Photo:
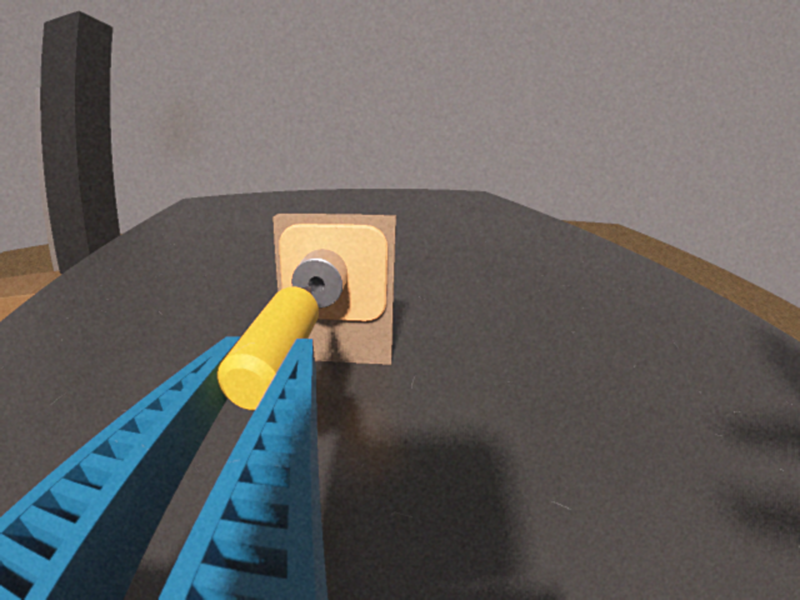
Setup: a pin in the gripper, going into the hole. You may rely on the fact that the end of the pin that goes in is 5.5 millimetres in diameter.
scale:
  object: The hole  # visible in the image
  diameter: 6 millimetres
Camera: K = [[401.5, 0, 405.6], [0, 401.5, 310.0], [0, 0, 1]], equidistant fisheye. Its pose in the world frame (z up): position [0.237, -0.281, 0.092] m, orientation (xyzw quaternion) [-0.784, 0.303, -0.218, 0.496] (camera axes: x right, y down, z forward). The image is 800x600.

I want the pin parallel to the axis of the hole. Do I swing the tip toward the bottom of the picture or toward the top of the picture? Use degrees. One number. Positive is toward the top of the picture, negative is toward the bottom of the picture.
0.8
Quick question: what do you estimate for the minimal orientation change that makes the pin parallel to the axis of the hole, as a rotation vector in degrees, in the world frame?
[1, -1, 0]
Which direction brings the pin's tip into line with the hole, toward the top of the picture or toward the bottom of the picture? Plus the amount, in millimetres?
3.1 mm down
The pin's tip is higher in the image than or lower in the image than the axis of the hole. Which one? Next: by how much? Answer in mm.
3.1 mm higher
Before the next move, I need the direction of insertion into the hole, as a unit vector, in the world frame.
[0.70, 0.72, 0.00]
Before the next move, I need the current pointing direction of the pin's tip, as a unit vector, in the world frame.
[0.70, 0.71, -0.01]
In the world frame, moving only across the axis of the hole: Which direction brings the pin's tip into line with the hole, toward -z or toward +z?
-z
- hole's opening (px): [316, 284]
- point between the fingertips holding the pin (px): [270, 353]
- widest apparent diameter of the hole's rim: 17 px
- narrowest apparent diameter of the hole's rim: 15 px
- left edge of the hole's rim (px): [308, 284]
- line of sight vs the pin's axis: 24.5°
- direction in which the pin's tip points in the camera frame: [0.01, -0.40, 0.92]
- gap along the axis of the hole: 10.9 mm
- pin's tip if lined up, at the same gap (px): [309, 295]
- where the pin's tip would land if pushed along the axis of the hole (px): [316, 275]
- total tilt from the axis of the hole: 0.9°
